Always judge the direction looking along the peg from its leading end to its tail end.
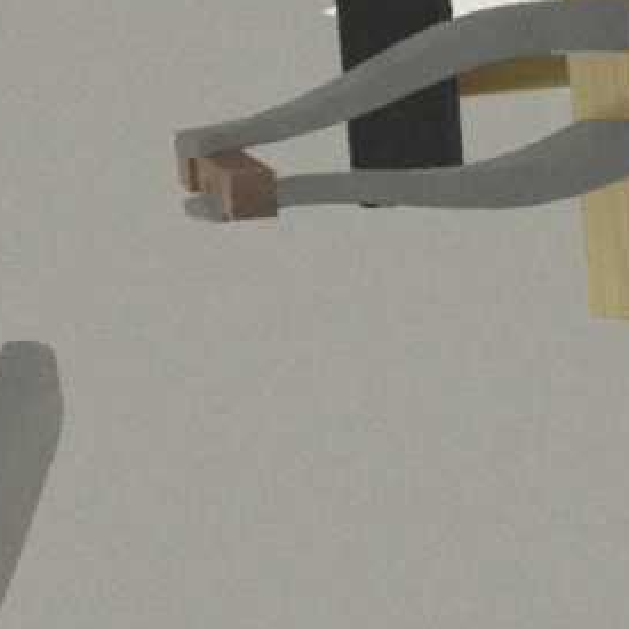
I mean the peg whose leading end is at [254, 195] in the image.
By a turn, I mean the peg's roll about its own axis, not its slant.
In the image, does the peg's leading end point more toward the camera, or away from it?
Toward

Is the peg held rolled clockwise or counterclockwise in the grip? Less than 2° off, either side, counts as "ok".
Clockwise
